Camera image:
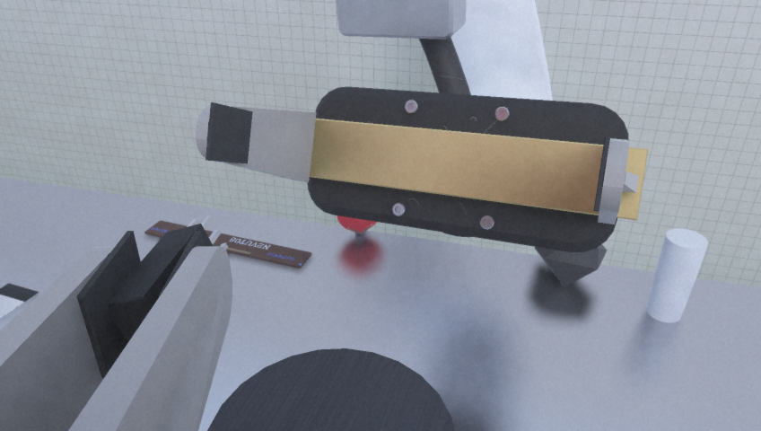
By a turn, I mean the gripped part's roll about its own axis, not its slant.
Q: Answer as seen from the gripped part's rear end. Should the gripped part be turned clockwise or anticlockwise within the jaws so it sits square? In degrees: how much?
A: 19 deg clockwise
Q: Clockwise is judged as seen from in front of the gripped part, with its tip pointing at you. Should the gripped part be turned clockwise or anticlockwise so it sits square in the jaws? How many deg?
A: 19 deg anticlockwise
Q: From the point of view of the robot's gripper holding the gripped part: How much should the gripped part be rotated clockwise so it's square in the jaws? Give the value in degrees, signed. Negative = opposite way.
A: 19
